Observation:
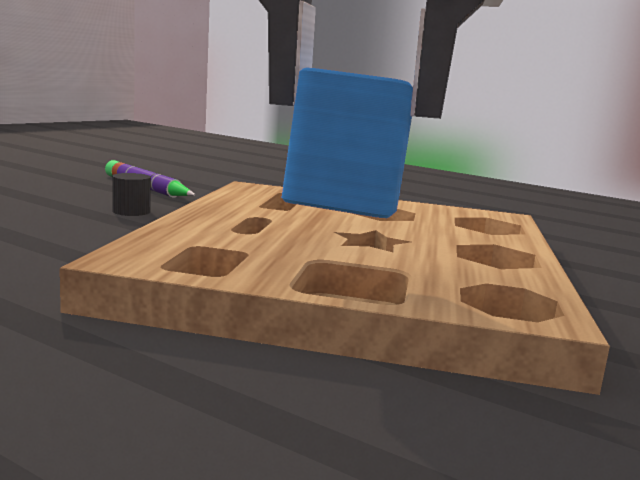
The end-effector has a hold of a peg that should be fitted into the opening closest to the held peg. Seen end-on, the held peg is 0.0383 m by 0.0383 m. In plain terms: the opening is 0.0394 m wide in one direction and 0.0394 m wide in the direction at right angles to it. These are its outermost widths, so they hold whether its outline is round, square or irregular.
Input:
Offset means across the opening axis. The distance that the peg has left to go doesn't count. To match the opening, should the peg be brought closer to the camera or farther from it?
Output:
Closer

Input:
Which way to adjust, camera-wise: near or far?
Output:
Near.

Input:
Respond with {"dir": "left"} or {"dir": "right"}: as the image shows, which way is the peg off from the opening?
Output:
{"dir": "left"}

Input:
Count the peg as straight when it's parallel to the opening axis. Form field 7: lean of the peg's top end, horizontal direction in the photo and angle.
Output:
Right, 3.5°

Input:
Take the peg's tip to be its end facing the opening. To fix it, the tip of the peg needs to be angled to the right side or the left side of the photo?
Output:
It needs to be angled to the right side.

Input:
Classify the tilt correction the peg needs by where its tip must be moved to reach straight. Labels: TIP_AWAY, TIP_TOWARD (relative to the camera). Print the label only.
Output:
TIP_AWAY

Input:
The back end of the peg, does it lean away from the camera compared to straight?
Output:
Yes
